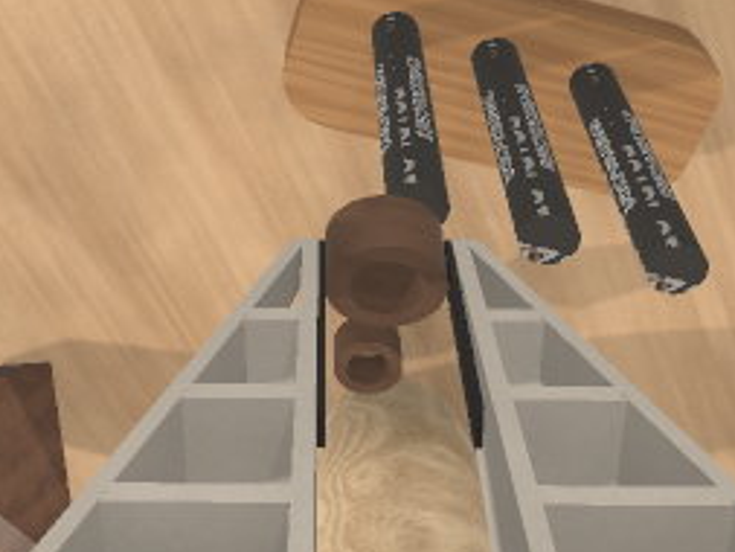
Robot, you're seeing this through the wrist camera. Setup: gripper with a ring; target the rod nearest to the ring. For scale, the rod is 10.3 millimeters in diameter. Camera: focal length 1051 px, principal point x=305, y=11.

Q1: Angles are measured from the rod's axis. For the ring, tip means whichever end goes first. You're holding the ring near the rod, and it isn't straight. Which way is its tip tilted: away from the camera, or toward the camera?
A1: toward
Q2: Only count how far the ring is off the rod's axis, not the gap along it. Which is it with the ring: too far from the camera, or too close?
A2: Too close to the camera, 3.4 mm.
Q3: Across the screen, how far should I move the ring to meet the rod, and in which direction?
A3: 5.8 mm to the right
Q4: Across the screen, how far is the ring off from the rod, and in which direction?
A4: 5.8 mm to the left
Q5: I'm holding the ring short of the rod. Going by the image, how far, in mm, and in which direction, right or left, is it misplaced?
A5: 5.8 mm, left
